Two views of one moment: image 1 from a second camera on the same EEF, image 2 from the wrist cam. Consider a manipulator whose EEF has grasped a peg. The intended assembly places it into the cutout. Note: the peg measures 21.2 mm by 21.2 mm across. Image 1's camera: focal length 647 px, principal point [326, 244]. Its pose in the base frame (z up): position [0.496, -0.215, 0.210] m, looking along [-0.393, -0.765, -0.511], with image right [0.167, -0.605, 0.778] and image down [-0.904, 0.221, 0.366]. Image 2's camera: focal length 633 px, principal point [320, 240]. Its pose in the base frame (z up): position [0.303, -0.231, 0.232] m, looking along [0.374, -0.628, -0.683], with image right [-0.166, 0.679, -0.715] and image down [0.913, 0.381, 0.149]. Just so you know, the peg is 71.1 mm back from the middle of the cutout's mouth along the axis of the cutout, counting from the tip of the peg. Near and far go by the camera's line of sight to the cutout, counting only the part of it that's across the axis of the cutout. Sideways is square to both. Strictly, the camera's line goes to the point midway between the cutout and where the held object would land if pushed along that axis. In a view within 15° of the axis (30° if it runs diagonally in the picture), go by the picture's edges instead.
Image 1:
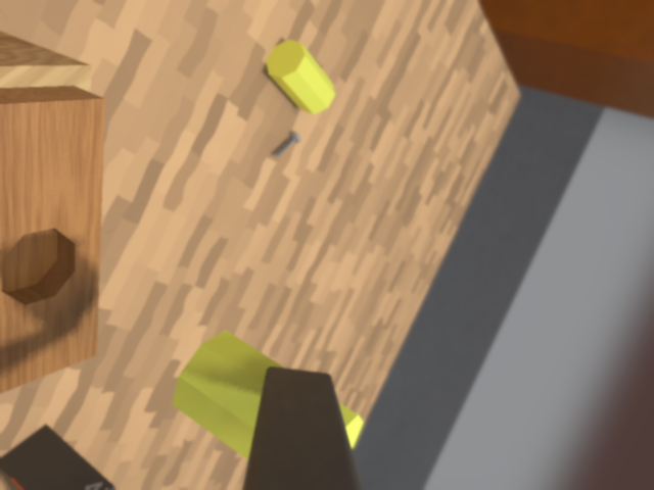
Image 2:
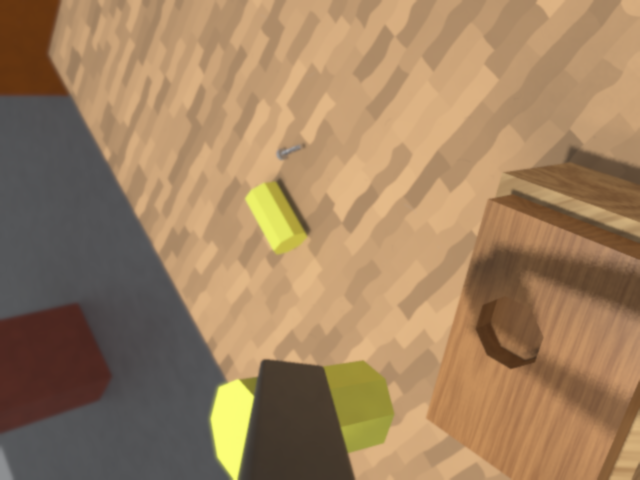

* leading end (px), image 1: [205, 371]
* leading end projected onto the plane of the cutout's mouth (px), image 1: [43, 261]
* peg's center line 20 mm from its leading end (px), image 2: [302, 416]
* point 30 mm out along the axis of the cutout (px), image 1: [99, 308]
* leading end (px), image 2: [362, 403]

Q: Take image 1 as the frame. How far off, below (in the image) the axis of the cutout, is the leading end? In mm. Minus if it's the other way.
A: -2
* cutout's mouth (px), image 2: [508, 332]

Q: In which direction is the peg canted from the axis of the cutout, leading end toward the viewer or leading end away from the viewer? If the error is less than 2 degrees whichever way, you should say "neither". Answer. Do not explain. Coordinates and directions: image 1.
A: toward

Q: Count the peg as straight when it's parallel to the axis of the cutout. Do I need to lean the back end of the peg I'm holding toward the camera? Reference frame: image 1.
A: Yes.
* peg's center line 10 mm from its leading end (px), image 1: [237, 392]
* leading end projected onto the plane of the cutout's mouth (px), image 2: [503, 335]
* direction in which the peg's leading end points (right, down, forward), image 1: [-0.82, -0.44, 0.36]
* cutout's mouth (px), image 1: [39, 266]

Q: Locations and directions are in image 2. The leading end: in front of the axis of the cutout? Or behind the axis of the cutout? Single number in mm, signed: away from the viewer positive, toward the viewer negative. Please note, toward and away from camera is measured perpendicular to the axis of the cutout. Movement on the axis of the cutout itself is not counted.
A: 2

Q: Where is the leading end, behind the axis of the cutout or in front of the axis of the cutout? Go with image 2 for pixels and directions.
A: behind
